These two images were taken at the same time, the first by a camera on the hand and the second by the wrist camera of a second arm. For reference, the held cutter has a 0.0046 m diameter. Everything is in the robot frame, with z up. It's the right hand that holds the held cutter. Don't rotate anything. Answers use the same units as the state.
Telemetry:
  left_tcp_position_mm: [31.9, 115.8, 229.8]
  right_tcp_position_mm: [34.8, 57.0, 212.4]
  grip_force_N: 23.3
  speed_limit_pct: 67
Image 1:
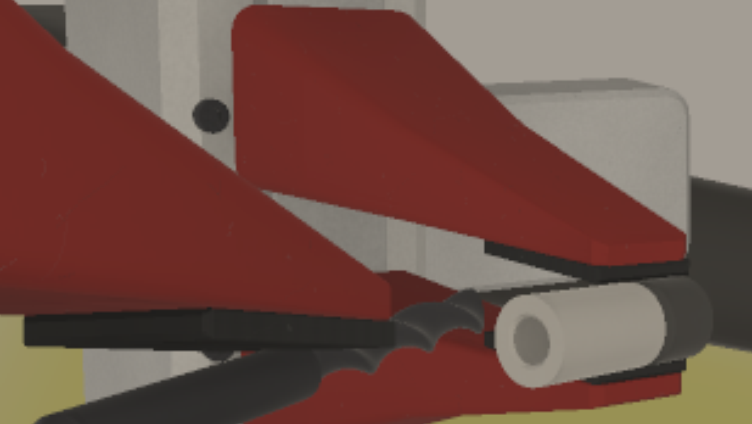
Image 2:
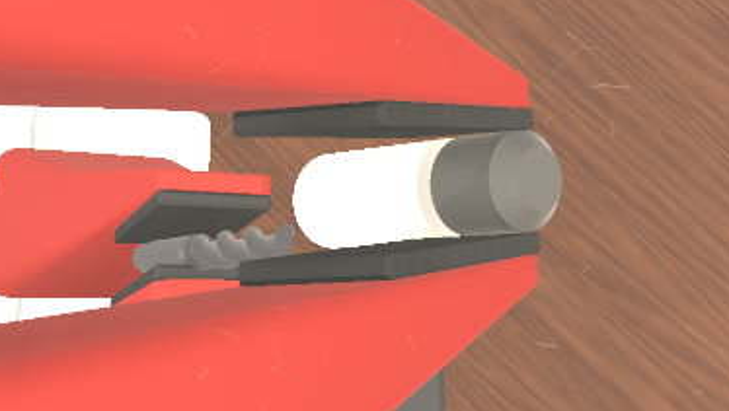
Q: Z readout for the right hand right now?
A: 212.4
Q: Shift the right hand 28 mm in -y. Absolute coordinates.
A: [34.8, 29.0, 212.4]
